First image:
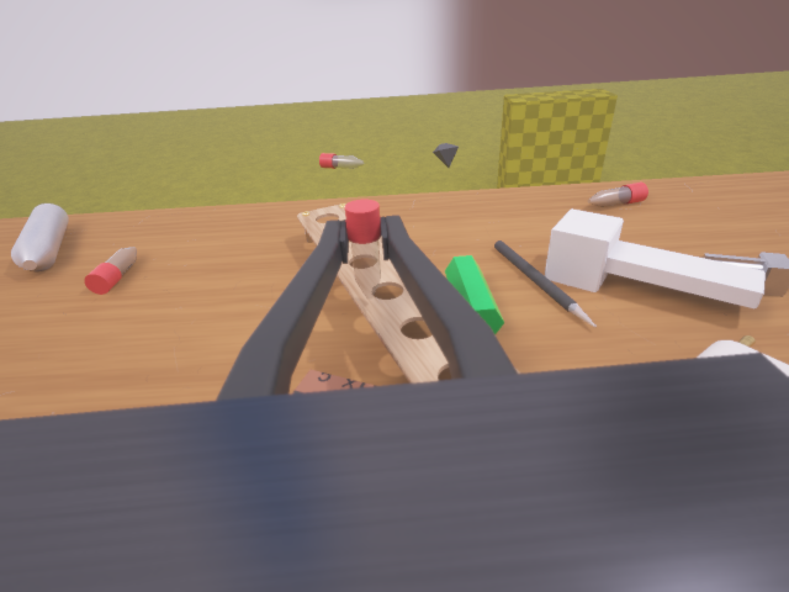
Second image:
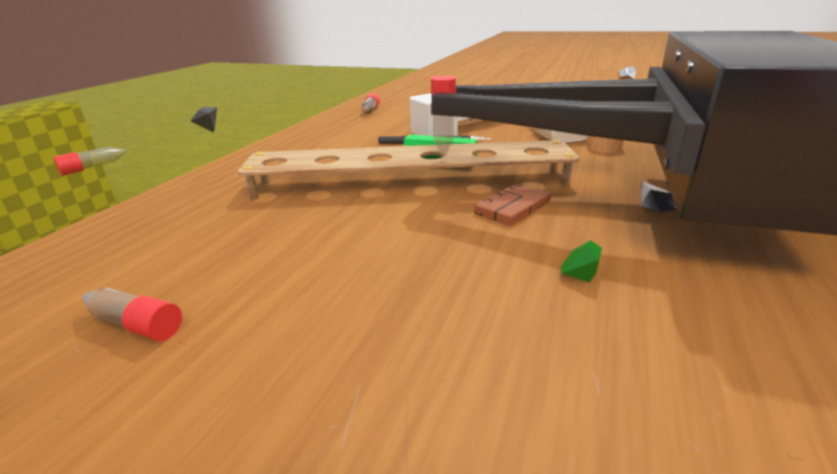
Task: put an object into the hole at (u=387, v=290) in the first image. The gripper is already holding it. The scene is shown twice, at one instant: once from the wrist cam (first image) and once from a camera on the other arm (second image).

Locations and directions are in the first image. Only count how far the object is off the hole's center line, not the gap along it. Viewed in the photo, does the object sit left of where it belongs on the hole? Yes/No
Yes

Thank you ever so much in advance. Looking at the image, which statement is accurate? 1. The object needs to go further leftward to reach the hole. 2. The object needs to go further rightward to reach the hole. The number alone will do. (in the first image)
2

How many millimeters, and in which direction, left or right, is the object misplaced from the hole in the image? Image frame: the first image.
8.2 mm, left

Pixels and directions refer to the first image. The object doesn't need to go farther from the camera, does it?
Yes, it does.

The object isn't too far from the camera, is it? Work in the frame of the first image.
No, it isn't.

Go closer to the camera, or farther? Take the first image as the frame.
Farther.
